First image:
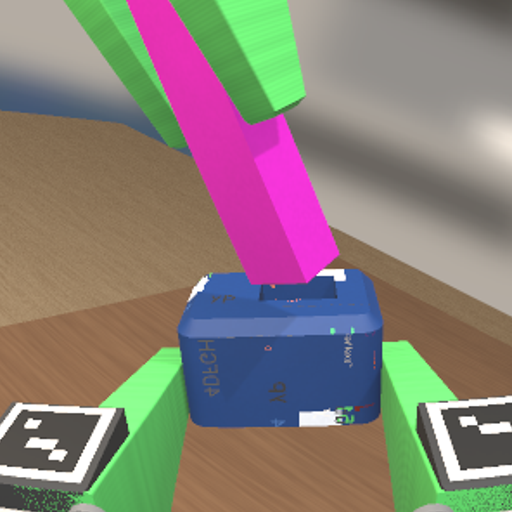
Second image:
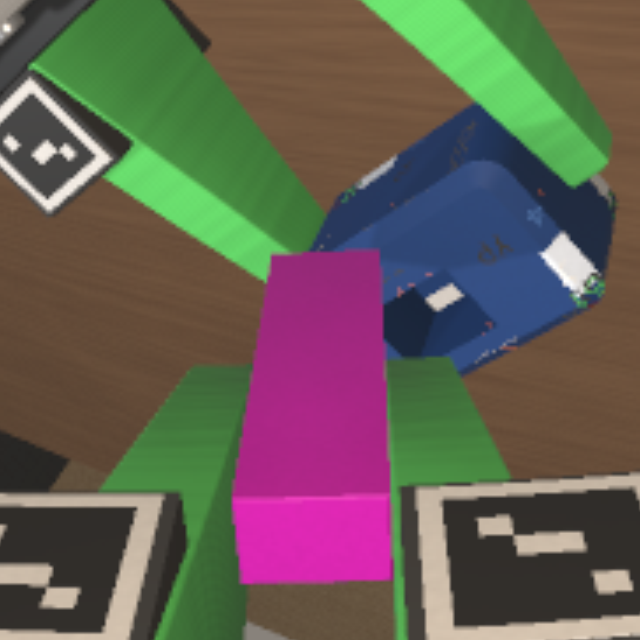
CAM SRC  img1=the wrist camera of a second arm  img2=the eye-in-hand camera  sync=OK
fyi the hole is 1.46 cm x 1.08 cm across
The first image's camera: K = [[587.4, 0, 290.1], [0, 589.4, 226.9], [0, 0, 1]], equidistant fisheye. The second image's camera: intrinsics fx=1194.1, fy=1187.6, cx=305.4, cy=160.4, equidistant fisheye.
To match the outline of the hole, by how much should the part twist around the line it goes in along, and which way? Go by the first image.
Anticlockwise, 39.2°.
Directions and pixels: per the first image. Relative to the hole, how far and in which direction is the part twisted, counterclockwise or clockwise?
It's twisted 39.2° clockwise.
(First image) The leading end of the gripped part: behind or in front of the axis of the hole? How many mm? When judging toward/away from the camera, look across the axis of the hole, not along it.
16 mm in front
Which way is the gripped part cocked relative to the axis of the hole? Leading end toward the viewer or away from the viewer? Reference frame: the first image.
Toward
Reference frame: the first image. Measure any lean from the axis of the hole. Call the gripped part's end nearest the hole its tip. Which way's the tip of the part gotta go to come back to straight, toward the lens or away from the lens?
Away
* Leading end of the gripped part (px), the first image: (295, 270)
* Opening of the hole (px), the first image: (298, 287)
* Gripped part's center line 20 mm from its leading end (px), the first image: (246, 157)
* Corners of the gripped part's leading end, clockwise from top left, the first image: (251, 285), (284, 259), (340, 255), (307, 284)
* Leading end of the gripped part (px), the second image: (327, 285)
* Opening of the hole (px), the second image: (429, 321)
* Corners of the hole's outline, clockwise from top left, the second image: (362, 316), (444, 268), (498, 325), (415, 370)
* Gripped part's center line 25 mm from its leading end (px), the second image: (322, 388)
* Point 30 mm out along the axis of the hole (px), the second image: (371, 483)
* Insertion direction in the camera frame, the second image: [0.30, -0.50, 0.81]
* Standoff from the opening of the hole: 10 mm
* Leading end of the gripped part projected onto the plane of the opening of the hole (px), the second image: (350, 239)
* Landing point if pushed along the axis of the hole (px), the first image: (297, 325)
